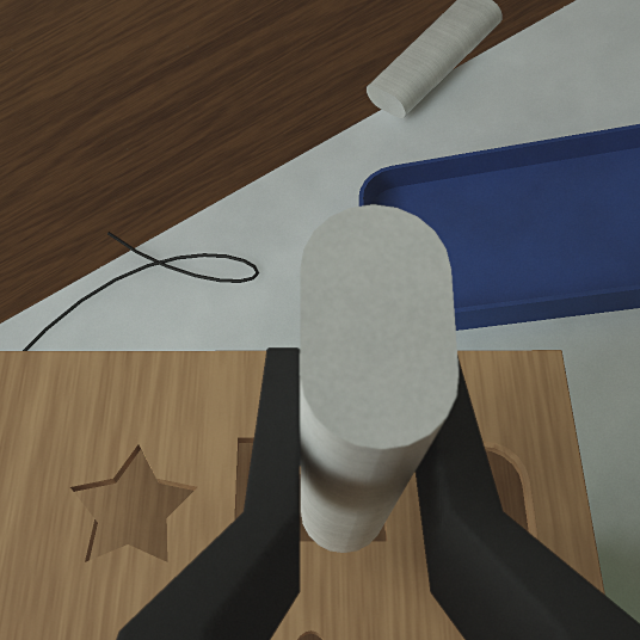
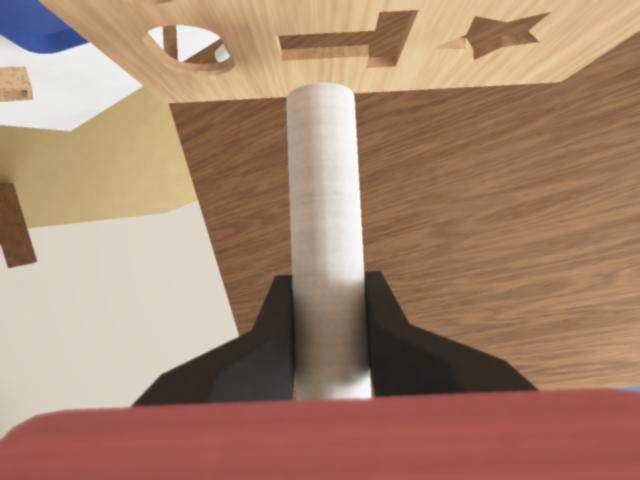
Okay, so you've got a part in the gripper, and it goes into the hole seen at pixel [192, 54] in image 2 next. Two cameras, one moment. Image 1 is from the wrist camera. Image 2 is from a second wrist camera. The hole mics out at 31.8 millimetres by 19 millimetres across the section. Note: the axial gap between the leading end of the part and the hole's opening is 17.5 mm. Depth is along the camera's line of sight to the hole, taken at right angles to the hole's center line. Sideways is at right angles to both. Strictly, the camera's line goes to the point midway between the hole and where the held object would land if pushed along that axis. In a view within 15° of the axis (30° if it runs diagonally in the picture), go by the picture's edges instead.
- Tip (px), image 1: (342, 480)
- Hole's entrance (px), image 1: (488, 506)
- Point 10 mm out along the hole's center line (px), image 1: (497, 492)
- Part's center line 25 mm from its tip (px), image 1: (348, 453)
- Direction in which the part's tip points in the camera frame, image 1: [0.00, 0.35, 0.94]
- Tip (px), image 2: (320, 109)
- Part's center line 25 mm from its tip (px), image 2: (324, 196)
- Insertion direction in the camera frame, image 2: [-0.05, -1.00, -0.01]
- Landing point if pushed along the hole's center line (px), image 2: (317, 47)
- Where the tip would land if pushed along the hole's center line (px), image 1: (339, 506)

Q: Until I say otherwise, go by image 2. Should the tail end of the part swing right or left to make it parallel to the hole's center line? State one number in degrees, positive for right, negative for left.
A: +1.4

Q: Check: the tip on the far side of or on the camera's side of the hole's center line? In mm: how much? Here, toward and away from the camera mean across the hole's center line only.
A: 4.9 mm to the camera's side

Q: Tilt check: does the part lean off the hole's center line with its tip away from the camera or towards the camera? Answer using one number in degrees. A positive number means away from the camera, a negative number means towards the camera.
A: +8.4

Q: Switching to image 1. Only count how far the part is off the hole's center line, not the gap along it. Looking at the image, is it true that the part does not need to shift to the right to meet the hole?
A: No

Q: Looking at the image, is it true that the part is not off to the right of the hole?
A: Yes
